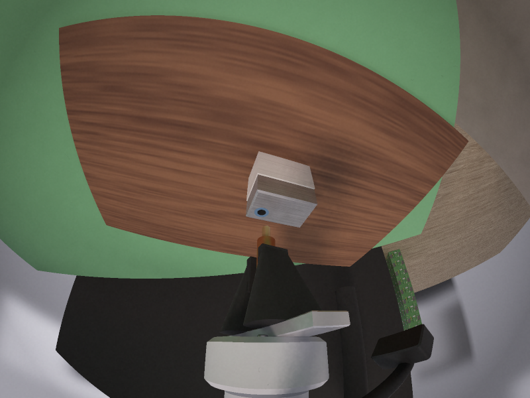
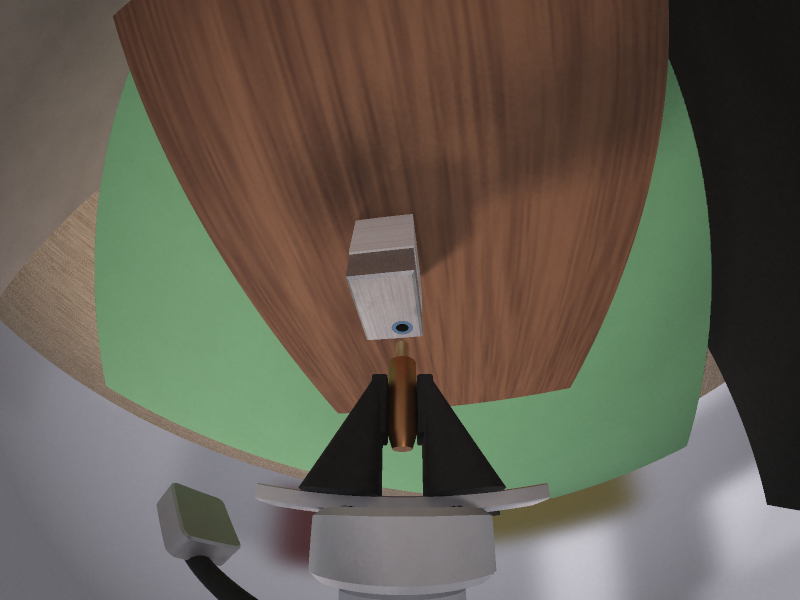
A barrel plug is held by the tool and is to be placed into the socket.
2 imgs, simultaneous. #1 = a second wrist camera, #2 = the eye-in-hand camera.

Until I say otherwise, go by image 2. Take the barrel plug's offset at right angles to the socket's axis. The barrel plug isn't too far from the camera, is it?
No, it isn't.
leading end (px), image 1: (266, 227)
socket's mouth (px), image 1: (261, 212)
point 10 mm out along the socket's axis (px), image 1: (261, 223)
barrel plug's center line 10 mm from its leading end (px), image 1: (266, 239)
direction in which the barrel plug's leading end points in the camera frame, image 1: [0.00, -0.71, 0.70]
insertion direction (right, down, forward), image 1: [0.00, -0.71, 0.70]
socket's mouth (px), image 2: (402, 327)
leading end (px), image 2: (402, 342)
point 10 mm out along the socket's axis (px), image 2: (402, 344)
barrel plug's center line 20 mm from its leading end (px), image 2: (402, 381)
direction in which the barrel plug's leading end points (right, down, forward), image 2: [0.00, -0.71, 0.70]
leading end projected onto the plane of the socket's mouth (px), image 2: (402, 323)
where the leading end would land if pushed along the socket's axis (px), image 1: (266, 213)
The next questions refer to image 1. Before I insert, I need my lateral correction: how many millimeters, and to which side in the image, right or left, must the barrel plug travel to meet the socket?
3.3 mm, left
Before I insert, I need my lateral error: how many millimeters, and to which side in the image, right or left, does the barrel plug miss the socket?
3.3 mm, right
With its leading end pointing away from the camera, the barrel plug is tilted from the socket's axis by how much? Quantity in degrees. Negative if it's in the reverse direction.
0
